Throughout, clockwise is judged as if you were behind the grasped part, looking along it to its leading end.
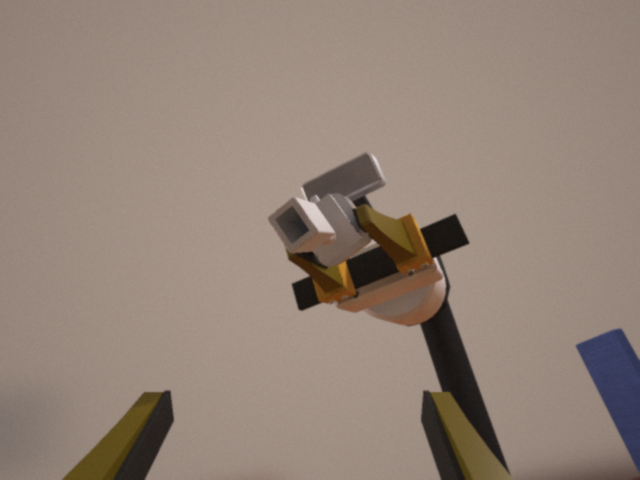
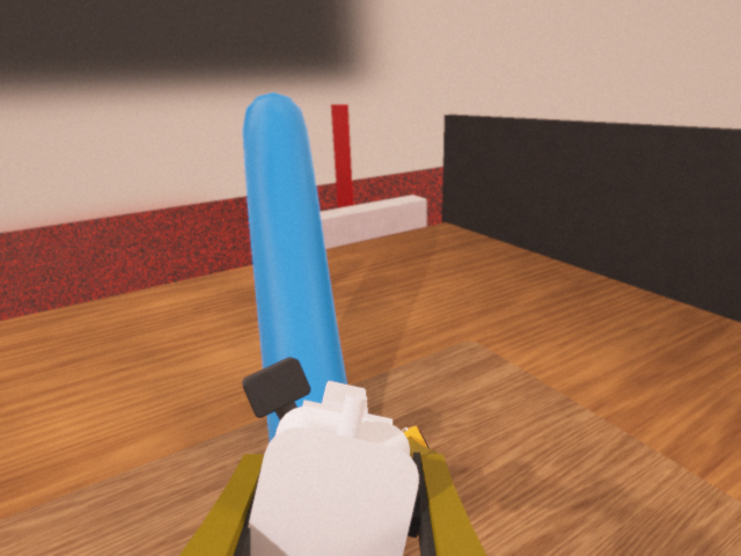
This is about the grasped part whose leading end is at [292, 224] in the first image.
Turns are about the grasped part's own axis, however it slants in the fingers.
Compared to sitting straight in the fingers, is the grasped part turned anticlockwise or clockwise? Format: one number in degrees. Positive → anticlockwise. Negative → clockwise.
-13

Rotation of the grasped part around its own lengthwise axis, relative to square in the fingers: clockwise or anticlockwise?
Clockwise
